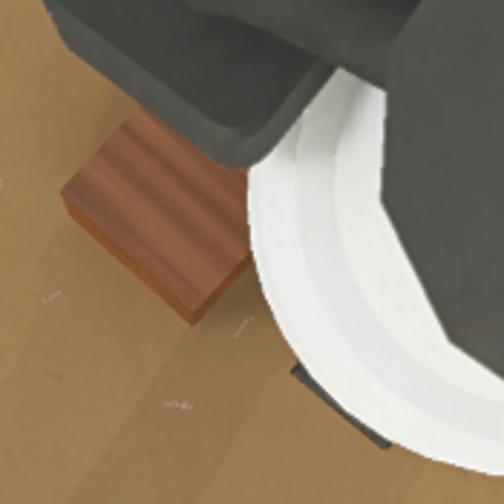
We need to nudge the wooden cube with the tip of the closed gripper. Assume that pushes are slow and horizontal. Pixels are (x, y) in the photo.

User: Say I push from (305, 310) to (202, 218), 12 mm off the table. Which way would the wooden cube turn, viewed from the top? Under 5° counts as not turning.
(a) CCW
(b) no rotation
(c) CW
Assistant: b
